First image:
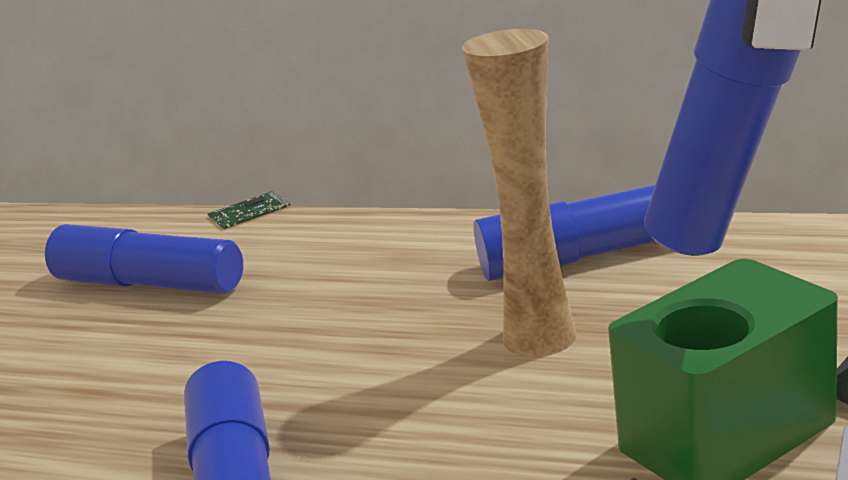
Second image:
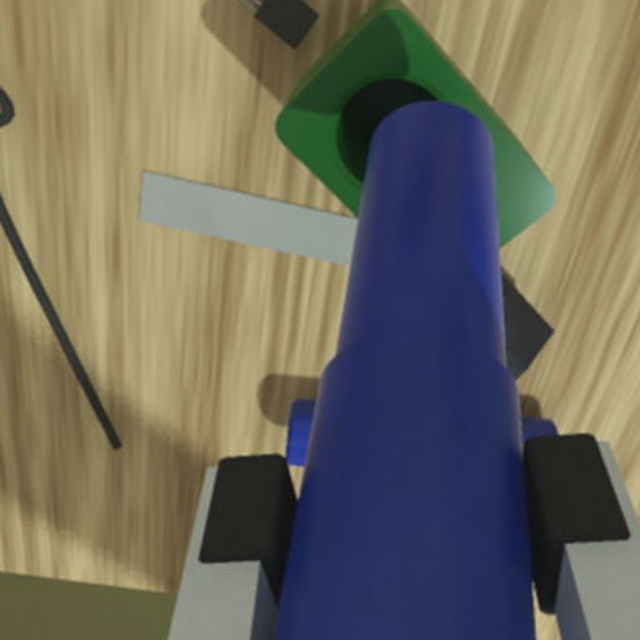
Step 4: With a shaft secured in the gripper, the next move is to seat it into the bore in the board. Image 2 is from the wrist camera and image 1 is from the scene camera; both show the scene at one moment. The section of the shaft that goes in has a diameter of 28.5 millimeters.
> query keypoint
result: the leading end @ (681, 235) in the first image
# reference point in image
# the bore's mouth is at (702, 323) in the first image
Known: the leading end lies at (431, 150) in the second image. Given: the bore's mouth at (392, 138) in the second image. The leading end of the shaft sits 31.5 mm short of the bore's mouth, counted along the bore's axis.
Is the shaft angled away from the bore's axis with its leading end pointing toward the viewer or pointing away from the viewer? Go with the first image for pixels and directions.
Away
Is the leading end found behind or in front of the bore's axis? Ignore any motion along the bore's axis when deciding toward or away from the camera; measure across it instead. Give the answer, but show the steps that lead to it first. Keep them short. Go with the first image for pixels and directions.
The first image: leading end at (681, 235), bore at (702, 323)
The second image: leading end at (431, 150), bore at (392, 138)
Let g be the gap along the axis, d the offset away from the first image's camera, and s the offset to the right in the first image
s ≈ -5.9 mm
In the first image it looks 31.2 mm out along the axis: 0.86 g + 0.51 d = 31.2
In the second image it looks 8.8 mm across the axis (right is positive): 0.99 d - 0.12 s = 8.8
Solving: g = 31.4 mm, d = 8.2 mm
Final answer: Behind
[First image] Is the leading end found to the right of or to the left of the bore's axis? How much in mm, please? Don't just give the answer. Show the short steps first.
Leading end at (681, 235), bore at (702, 323)
Gap along the axis ≈ 31.5 mm
Pushed straight in, it lands at (685, 312)
Its miss has a component of 16.5 px to the left
Scale that way ≈ 2.82 px/mm
Offset = 16.5 / 2.82 = 5.9 mm
Final answer: 5.9 mm left
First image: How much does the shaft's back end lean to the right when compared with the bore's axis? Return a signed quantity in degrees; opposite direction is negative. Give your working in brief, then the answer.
Leading end at (681, 235)
50 mm back along its center line: (724, 112)
If it were straight, that would be at (674, 103)
The difference has a component of 49.7 px to the right
At about 3.08 px/mm, that's 49.7 / 3.08 = 16.1 mm
Its back end leans asin(16.1 / 50) = 19° that way, so its leading end points to the left
Final answer: 19
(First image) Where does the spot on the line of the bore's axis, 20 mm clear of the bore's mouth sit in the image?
(700, 274)
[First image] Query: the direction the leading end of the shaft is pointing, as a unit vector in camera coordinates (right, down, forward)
[-0.16, 0.82, 0.55]
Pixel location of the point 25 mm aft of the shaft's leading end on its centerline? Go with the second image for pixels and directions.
(427, 220)
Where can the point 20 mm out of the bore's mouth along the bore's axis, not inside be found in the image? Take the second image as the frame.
(394, 159)
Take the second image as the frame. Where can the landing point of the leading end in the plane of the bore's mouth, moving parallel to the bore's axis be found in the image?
(422, 118)
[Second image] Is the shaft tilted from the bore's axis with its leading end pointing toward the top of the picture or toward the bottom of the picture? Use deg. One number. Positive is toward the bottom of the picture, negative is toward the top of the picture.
-19
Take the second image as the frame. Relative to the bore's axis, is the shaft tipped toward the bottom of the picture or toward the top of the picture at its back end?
Down
